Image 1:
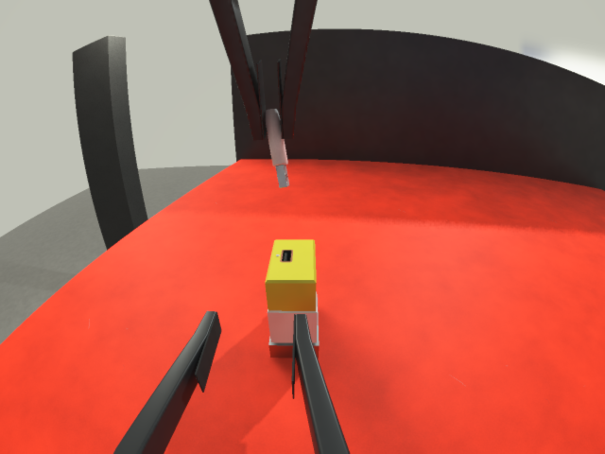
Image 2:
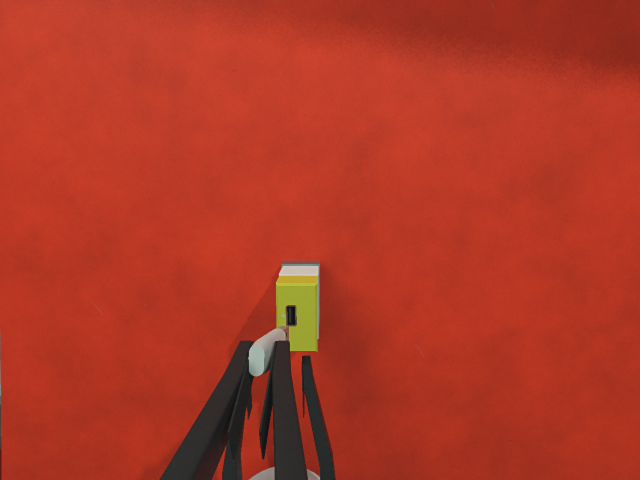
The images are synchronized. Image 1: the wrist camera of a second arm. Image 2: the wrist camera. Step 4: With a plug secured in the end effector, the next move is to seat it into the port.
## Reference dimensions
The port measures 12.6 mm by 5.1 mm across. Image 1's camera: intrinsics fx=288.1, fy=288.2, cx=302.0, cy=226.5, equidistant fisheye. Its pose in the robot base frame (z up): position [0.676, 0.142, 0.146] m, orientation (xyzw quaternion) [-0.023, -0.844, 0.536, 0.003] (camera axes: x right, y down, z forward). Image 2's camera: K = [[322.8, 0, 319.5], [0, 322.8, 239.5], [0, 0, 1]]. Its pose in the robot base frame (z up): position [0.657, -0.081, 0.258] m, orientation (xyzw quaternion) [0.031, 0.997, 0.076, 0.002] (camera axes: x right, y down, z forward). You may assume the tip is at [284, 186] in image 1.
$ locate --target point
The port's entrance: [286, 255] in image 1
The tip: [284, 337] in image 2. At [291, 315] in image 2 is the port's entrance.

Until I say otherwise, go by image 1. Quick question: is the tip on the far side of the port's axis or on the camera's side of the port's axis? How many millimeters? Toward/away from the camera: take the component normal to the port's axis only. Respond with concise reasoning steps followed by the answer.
Image 1: tip at [284, 186], port at [286, 255]
Image 2: tip at [284, 337], port at [291, 315]
Let g be the gap along the axis, d the offset away from image 1's camera, and s the offset to the right in image 1
s ≈ 0.7 mm
In image 1 it looks 37.0 mm out along the axis: 0.86 g + 0.51 d = 37.0
In image 2 it looks 11.4 mm out along the axis: 0.38 g - 0.88 d - 0.29 s = 11.4
Solving: g = 40.5 mm, d = 4.3 mm
So: Far side, 4.3 mm
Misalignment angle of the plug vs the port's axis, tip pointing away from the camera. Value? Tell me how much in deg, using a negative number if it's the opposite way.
-14
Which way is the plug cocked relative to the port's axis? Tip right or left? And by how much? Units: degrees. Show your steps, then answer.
Tip at [284, 186]
30 mm back along its center line: [275, 132]
If it were straight, that would be at [282, 131]
The difference has a component of 7.5 px left
At about 1.9 px/mm, that's 7.5 / 1.9 = 3.9 mm
Its back end leans asin(3.9 / 30) = 7° that way, so its tip points right
So: Right, 7°
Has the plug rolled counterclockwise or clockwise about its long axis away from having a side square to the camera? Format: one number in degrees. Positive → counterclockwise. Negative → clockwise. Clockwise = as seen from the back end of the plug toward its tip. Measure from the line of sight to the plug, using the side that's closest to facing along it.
-7
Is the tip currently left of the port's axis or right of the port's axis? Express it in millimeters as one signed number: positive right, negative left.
0.7
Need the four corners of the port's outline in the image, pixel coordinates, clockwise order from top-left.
[283, 250], [291, 250], [290, 261], [281, 261]
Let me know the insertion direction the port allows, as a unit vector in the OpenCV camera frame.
[0.02, 0.90, 0.43]
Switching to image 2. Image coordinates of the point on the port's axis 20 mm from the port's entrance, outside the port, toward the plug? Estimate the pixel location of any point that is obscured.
[288, 329]
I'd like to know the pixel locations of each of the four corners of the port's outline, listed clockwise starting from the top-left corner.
[287, 306], [295, 306], [295, 325], [287, 325]
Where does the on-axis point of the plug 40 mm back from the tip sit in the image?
[258, 359]
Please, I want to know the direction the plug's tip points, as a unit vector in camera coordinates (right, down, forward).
[0.15, 0.09, 0.98]
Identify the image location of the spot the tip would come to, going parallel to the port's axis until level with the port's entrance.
[291, 309]
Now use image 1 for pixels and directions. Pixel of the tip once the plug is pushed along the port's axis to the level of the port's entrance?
[287, 251]
